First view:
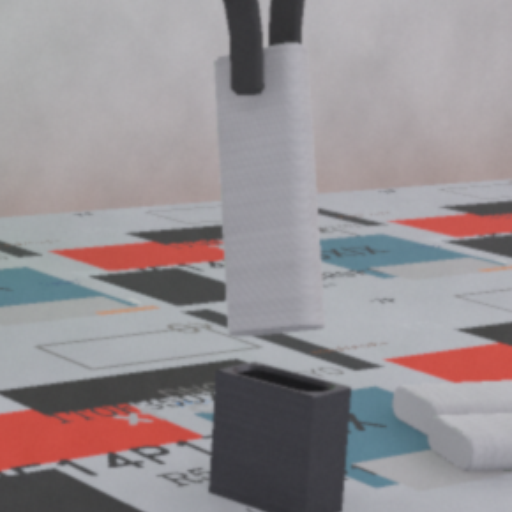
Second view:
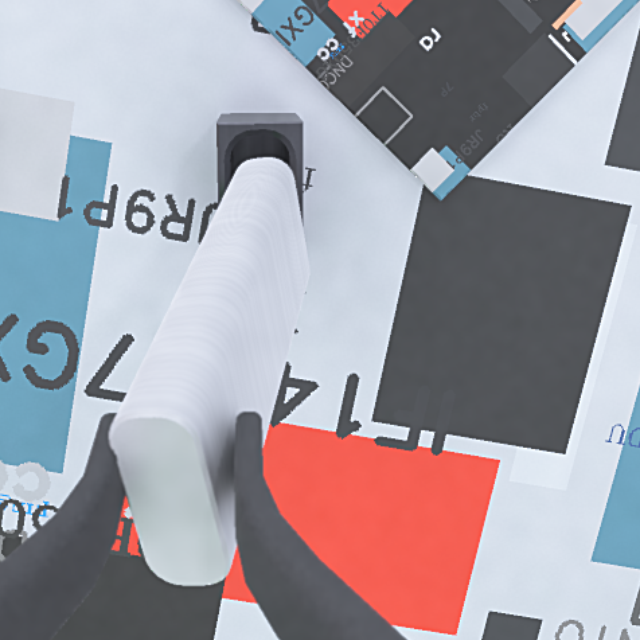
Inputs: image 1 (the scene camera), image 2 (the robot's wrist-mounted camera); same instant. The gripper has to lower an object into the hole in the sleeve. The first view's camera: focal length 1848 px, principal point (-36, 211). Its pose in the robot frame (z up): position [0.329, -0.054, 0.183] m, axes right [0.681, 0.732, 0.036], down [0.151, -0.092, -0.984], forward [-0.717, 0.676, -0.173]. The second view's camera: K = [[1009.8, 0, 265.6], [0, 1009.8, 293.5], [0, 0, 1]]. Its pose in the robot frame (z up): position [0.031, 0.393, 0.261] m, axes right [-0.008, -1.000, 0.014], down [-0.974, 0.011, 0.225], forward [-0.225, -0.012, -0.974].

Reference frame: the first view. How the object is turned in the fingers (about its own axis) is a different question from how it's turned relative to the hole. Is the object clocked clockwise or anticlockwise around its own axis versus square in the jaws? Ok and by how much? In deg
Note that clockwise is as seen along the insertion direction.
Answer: anticlockwise, 10°
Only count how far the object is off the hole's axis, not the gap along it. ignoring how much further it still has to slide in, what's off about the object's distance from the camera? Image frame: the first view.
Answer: it's too close
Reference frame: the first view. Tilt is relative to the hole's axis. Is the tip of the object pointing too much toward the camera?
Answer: Yes
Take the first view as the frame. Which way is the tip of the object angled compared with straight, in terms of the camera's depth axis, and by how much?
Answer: Toward the camera, 19°
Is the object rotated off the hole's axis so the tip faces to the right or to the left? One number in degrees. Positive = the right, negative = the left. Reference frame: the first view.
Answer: 7
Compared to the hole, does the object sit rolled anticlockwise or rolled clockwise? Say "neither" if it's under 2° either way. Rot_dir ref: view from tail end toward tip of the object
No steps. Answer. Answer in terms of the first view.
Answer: anticlockwise
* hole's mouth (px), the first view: (283, 378)
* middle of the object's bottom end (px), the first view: (276, 331)
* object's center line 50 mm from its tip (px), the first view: (266, 169)
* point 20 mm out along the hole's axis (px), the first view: (287, 314)
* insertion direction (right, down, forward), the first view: [-0.04, 0.98, 0.17]
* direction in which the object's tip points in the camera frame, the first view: [0.03, 0.99, -0.17]
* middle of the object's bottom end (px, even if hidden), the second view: (273, 225)
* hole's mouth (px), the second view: (260, 206)
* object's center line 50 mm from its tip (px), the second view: (225, 356)
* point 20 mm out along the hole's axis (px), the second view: (261, 220)
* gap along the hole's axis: 14.5 mm
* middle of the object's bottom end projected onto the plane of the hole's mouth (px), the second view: (272, 214)
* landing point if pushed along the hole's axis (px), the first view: (273, 378)
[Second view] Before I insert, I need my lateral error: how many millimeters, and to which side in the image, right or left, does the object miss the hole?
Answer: 2.5 mm, right
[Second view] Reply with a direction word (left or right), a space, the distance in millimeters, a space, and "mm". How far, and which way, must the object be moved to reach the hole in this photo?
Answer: left 2.5 mm
